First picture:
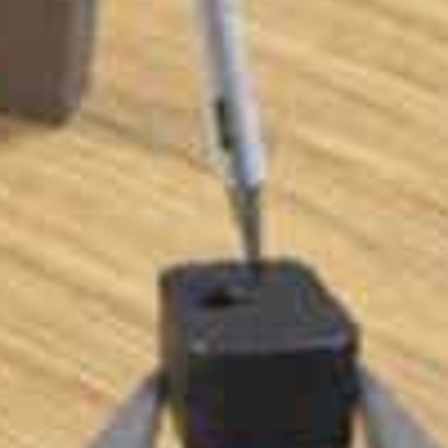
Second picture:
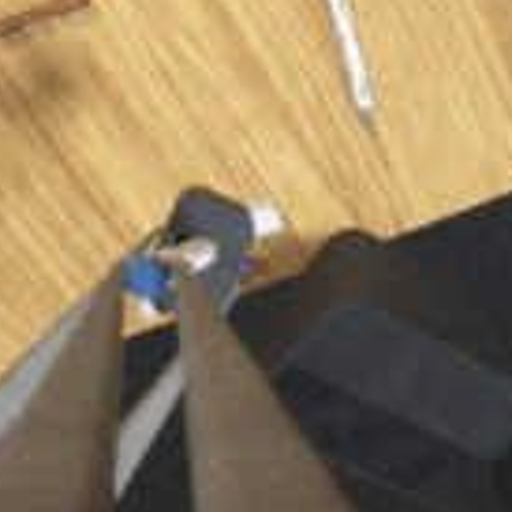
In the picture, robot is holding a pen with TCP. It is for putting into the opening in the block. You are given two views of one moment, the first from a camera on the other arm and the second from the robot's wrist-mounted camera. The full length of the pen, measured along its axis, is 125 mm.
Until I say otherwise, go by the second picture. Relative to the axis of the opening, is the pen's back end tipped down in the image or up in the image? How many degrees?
8° up
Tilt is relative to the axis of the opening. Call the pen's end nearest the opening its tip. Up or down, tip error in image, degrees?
Down 8°
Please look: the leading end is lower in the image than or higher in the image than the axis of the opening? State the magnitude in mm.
0.4 mm higher
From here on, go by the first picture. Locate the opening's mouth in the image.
(220, 298)
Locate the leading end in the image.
(260, 286)
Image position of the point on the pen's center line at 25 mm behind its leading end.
(237, 153)
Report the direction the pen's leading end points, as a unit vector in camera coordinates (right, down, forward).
[0.17, 0.92, 0.35]
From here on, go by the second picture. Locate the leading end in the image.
(209, 248)
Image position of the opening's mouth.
(184, 248)
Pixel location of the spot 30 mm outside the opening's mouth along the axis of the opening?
(180, 266)
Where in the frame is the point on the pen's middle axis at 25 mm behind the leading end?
(201, 252)
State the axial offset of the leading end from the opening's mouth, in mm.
0.2
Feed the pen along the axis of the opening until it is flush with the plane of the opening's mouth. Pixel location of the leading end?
(209, 248)
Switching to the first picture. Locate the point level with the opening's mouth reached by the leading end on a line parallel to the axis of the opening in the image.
(260, 287)
